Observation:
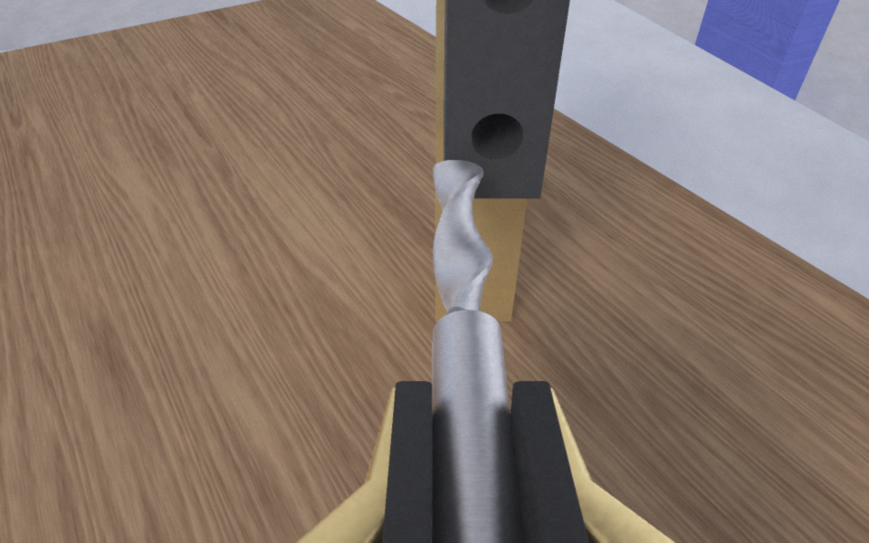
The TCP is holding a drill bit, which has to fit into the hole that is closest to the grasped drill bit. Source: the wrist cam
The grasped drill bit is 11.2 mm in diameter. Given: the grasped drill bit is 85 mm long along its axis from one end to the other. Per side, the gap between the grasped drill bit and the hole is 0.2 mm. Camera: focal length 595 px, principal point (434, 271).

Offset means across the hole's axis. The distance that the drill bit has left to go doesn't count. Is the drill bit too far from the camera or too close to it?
Too far from the camera, by 4 mm.

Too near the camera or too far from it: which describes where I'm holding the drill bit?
Too far from it.

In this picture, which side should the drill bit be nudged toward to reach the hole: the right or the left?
It should be nudged toward the right.

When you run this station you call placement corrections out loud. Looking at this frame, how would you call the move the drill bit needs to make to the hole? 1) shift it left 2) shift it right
2
